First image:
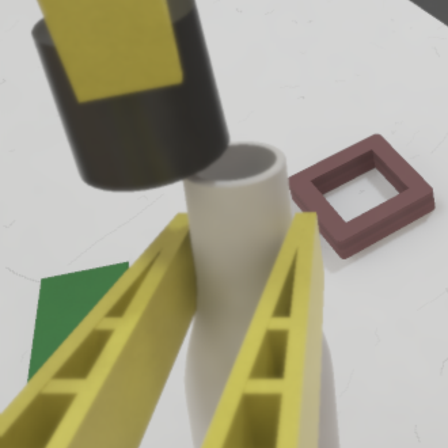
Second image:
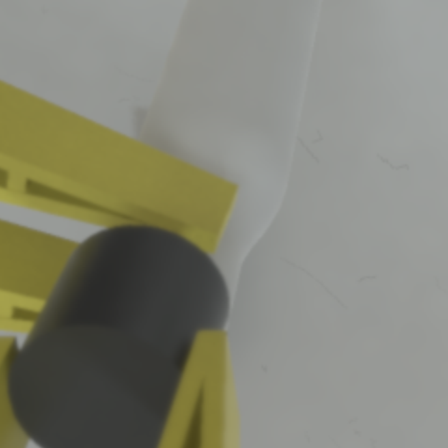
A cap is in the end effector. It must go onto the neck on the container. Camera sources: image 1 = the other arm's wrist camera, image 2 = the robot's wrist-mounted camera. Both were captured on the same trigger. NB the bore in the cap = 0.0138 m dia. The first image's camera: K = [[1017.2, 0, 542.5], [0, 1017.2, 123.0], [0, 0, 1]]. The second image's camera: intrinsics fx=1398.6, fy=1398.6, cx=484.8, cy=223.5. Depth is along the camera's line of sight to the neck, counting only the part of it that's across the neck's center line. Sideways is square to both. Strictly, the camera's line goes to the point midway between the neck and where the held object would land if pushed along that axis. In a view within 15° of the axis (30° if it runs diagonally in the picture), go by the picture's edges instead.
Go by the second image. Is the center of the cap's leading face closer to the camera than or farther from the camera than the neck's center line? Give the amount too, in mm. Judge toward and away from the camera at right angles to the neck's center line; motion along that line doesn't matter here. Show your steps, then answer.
The second image: leading end at (146, 294), neck at (165, 343)
The first image: leading end at (156, 154), neck at (234, 161)
Let g be the gap along the axis, d the offset away from the second image's camera, and s the offset to the right in the second image
s ≈ -3.4 mm
In the second image it looks -4.8 mm out along the axis: 0.69 g + 0.73 d + 0.01 s = -4.8
In the first image it looks 2.1 mm out along the axis: 0.9 g - 0.16 d + 0.4 s = 2.1
Solving: g = 2.3 mm, d = -8.7 mm
=> 8.7 mm closer

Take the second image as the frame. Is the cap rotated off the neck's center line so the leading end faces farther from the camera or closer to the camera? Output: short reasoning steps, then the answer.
If it were straight, the cap would be seen about 42° from end-on
It's seen about 37° from end-on
Its rear end leans 42 - 37 = 5° closer to the camera, so its leading end points farther from the camera
=> farther

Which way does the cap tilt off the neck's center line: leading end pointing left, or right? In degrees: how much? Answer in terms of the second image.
4 degrees right
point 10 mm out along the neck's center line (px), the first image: (225, 91)
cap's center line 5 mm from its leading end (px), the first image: (146, 120)
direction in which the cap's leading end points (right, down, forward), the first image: [0.08, 0.88, 0.47]
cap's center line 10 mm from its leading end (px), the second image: (124, 347)
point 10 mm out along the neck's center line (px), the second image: (149, 404)
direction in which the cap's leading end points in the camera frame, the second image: [0.03, -0.51, 0.86]
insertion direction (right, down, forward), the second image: [0.00, -0.60, 0.80]
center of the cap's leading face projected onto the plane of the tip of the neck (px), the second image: (150, 281)
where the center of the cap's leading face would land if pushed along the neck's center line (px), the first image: (158, 170)

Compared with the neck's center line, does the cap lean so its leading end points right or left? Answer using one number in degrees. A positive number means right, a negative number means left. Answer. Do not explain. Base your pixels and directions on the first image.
6
